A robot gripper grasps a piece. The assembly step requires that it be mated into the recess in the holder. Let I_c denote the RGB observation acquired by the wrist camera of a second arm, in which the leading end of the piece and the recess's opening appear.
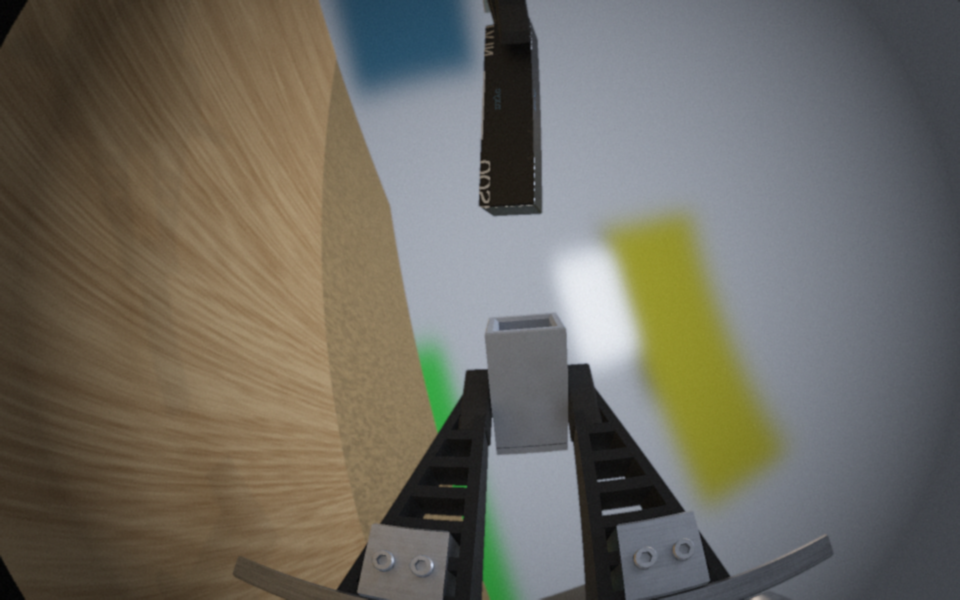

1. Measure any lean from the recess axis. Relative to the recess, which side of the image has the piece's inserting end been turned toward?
Left
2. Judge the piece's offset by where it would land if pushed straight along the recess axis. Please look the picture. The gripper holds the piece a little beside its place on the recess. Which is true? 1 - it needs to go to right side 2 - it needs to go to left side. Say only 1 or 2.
1
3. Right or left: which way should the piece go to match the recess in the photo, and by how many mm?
Right, 1.0 mm
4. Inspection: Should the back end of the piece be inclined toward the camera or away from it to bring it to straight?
The back end should be inclined 10° toward the camera.
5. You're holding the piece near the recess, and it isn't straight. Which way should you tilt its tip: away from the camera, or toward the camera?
away
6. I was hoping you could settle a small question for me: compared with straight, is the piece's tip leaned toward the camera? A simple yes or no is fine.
Yes
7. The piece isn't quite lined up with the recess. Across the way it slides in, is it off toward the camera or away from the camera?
toward
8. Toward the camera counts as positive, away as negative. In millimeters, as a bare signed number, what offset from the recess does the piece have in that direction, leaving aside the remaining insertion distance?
2.7
